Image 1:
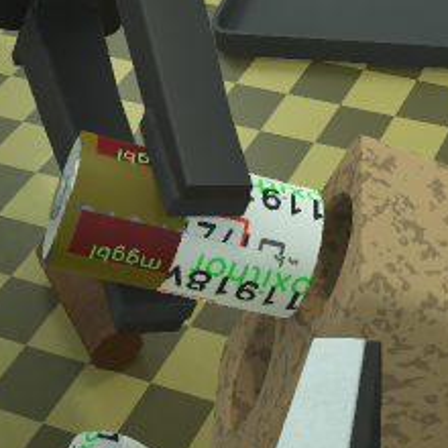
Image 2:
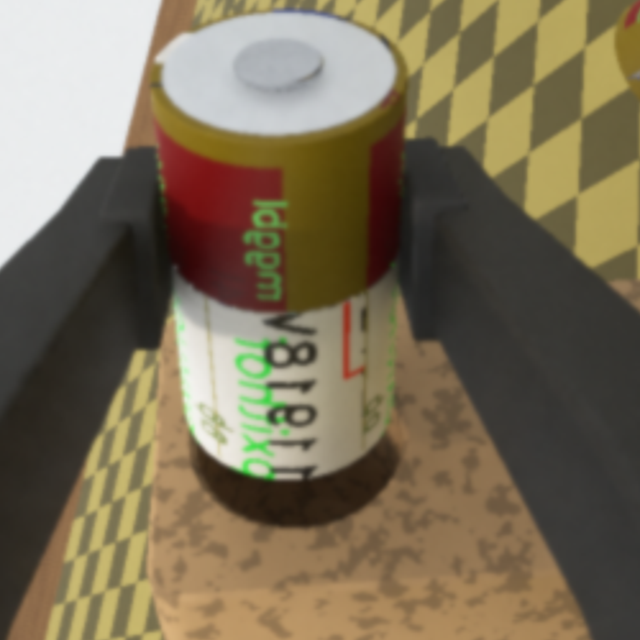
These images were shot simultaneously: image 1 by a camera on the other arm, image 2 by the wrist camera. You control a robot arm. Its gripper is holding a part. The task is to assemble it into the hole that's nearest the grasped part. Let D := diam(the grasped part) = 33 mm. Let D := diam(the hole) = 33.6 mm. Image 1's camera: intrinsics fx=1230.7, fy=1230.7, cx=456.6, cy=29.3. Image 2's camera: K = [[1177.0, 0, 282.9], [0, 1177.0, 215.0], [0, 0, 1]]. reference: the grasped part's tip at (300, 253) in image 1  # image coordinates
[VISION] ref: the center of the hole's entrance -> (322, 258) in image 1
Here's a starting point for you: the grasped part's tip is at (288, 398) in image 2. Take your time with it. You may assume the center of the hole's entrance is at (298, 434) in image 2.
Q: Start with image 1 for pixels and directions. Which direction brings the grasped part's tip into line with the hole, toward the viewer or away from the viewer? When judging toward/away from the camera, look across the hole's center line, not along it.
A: away
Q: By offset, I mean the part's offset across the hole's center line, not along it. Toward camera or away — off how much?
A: 2 mm toward the camera.
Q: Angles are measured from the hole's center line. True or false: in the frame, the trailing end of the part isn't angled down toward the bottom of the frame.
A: False
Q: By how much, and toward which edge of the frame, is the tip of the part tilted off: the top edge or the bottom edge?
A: 4° toward the top edge
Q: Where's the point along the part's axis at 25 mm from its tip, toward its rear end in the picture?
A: (206, 231)
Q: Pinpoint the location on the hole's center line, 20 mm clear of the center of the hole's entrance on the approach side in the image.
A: (251, 235)
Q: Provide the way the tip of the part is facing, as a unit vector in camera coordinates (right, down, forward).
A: [0.89, 0.28, 0.34]
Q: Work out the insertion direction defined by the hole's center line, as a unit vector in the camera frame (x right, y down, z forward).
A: [0.88, 0.35, 0.33]
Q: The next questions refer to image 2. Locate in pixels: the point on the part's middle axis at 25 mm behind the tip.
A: (285, 280)
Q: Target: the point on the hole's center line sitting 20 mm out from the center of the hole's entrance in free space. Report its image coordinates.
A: (290, 351)
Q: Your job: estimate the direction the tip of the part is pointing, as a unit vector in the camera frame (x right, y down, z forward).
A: [0.02, 0.79, 0.62]
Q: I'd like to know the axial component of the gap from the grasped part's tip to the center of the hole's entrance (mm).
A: 7
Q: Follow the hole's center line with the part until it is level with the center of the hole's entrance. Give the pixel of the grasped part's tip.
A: (291, 425)
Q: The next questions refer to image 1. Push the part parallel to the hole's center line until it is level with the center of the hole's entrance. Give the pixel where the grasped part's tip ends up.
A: (324, 261)
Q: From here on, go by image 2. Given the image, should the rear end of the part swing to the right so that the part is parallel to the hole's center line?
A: no
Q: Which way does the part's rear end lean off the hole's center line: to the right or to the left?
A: right
